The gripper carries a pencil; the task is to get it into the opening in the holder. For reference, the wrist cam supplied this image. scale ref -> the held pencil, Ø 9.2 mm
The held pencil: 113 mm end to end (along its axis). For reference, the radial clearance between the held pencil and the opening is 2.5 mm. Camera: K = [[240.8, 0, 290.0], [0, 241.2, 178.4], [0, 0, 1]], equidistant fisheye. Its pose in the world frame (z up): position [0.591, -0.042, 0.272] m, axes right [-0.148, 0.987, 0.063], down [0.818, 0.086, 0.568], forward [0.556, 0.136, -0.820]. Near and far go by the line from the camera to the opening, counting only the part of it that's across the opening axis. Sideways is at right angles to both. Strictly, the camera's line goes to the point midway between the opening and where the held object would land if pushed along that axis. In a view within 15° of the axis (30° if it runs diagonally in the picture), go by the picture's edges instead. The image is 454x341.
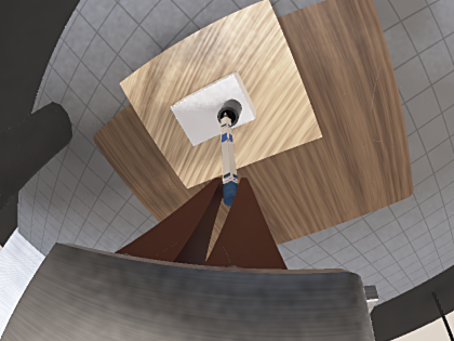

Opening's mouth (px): [227, 117]
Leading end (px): [225, 113]
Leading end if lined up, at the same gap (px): [227, 118]
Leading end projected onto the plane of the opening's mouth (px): [226, 112]
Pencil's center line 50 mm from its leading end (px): [226, 140]
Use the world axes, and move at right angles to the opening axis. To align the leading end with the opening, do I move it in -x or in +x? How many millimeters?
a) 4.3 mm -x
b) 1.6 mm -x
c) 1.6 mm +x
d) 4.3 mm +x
d
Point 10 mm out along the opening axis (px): [226, 121]
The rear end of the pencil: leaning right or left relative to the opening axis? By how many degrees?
Right, 12°
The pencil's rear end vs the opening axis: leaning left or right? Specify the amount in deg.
Right, 12°
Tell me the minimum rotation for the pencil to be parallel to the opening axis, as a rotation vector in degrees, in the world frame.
[12, -3, 0]
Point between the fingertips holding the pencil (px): [232, 184]
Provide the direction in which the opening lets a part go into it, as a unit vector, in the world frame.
[0.00, 0.00, -1.00]
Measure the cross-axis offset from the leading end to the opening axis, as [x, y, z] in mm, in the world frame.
[4.3, 2.0, 0.0]
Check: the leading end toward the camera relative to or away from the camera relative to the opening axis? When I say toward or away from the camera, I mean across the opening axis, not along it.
Toward
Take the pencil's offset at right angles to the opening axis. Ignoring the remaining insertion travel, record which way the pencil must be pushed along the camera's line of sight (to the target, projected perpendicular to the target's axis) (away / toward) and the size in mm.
Away, 3.1 mm
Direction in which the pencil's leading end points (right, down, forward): [-0.25, -0.61, 0.75]
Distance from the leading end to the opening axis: 4.7 mm
